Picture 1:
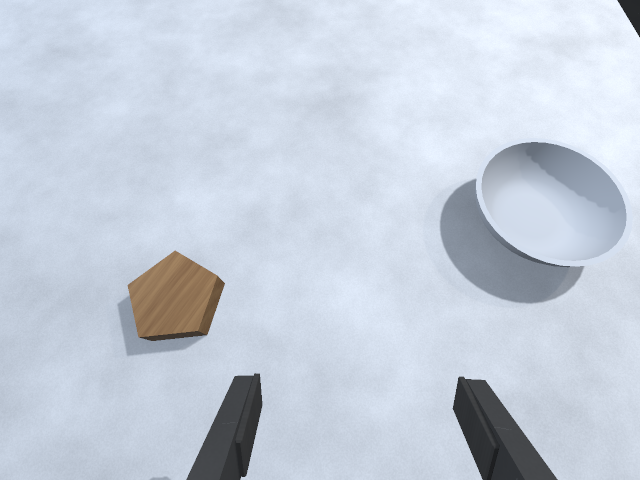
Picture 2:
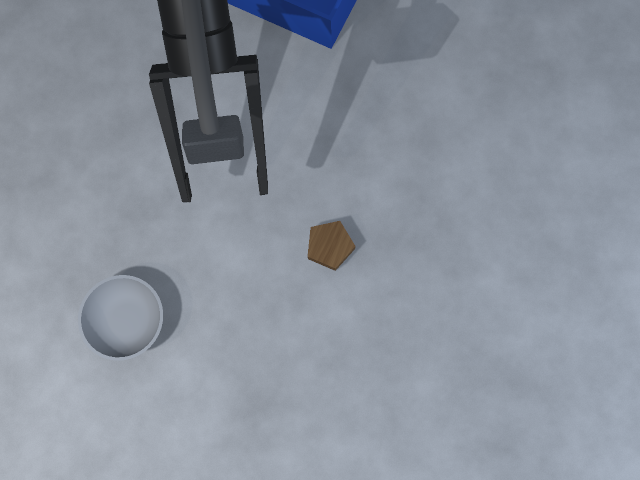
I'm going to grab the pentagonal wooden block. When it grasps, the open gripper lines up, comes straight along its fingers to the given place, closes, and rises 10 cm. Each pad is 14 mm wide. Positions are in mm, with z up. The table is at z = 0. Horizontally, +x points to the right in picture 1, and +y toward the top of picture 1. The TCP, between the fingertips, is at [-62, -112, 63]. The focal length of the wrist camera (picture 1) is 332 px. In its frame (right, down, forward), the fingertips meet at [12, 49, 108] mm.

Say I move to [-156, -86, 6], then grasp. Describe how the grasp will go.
It's held firmly, and lifts cleanly.
